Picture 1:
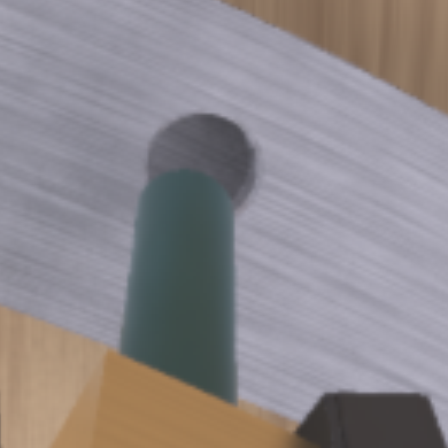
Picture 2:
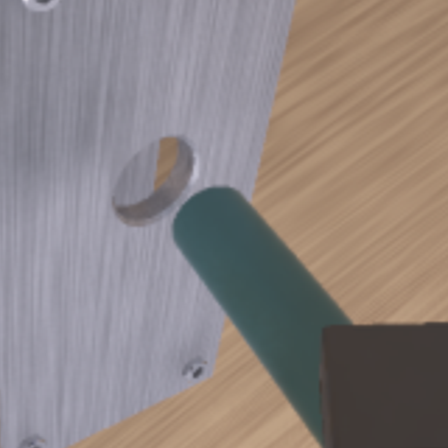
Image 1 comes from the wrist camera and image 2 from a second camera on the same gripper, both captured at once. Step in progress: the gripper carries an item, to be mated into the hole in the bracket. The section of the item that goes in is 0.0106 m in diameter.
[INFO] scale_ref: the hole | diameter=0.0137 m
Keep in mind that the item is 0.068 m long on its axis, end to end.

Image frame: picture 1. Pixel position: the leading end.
(185, 213)
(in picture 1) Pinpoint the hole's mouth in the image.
(203, 169)
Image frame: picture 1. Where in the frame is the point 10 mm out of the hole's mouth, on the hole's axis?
(221, 191)
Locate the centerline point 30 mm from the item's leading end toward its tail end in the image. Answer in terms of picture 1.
(176, 371)
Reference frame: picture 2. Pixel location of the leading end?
(210, 222)
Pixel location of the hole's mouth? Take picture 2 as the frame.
(157, 181)
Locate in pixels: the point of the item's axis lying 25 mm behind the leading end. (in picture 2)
(307, 343)
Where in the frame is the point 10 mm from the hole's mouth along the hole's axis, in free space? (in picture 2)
(201, 220)
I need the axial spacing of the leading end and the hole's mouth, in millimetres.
14.8 mm
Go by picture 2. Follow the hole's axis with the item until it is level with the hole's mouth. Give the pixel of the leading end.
(142, 163)
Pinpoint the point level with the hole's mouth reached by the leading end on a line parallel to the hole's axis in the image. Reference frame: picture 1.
(162, 178)
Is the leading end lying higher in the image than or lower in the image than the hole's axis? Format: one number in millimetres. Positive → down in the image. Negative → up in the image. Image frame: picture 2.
-0.6
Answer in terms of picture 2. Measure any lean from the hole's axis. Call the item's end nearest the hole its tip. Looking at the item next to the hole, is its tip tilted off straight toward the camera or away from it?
Its tip is tilted off away from the camera.
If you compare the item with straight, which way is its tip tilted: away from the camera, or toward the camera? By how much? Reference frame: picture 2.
Away from the camera, 14 degrees
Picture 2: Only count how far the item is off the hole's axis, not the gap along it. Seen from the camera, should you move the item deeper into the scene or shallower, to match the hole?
Deeper
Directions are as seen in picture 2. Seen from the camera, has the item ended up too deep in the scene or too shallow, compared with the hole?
Too shallow
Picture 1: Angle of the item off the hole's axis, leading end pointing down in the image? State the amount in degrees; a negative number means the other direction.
-12
